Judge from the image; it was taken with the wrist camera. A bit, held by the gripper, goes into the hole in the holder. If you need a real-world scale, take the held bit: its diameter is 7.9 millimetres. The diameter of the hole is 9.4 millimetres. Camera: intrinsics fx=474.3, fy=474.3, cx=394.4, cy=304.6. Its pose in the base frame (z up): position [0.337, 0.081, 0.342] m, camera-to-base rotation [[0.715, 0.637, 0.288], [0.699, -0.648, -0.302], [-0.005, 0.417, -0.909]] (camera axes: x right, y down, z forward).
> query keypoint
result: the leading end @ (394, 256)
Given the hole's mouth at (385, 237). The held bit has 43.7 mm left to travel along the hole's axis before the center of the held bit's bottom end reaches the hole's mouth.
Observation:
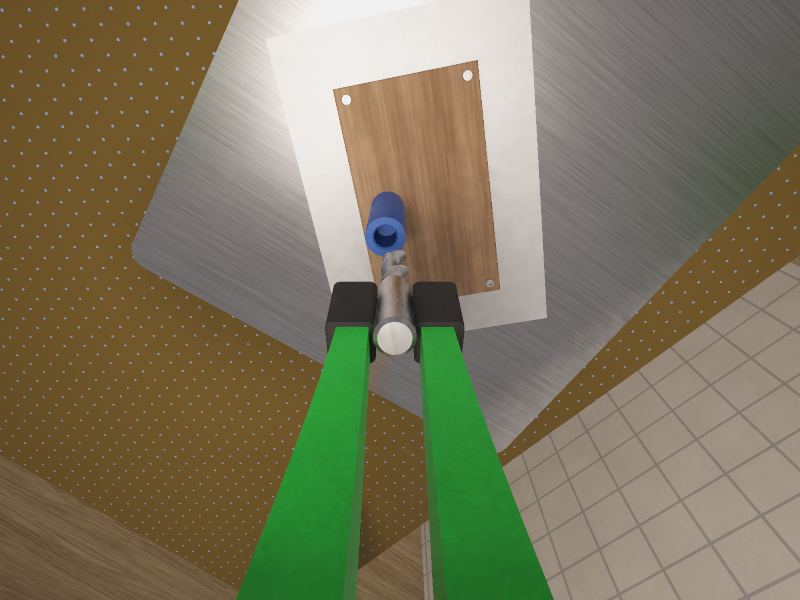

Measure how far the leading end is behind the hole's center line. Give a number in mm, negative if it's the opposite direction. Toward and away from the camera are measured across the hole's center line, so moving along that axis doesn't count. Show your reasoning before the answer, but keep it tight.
Leading end at (394, 256), hole at (385, 237)
Gap along the axis ≈ 43.7 mm
Pushed straight in, it lands at (395, 221)
Its miss has a component of 15.9 px toward the viewer
Scale that way ≈ 2.39 px/mm
Offset = 15.9 / 2.39 = 6.7 mm
Answer: -6.7
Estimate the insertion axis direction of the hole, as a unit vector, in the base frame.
[0.00, 0.00, -1.00]
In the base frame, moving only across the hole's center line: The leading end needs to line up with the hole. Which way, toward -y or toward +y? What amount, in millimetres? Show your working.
Move to the right ≈ -3.8 mm, along [0.75, 0.66, 0.00]
Move away from the viewer ≈ 6.6 mm, along [0.66, -0.75, 0.00]
y: -3.8 × 0.66 + 6.6 × -0.75 = -7.5 mm
Answer: 7.5 mm -y
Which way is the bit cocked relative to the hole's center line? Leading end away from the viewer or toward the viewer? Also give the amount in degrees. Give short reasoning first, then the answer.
Leading end at (394, 256)
50 mm back along its center line: (394, 304)
If it were straight, that would be at (393, 329)
The difference has a component of 24.1 px toward the viewer
At about 4.04 px/mm, that's 24.1 / 4.04 = 6.0 mm
Its tail end leans asin(6.0 / 50) = 7° that way, so its leading end points away from the viewer
Answer: 7° away
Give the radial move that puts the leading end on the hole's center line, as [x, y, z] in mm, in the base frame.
[1.5, -7.5, 0.0]
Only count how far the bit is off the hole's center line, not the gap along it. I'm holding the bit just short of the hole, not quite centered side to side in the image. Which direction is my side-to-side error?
Rightward.
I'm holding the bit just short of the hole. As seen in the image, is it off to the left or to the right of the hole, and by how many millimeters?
To the right, 3.8 mm
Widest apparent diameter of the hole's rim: 23 px
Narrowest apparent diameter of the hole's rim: 22 px
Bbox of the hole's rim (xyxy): [373, 225, 396, 248]
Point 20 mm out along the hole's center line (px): (383, 252)
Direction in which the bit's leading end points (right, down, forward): [0.00, -0.31, 0.95]
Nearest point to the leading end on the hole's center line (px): (382, 275)
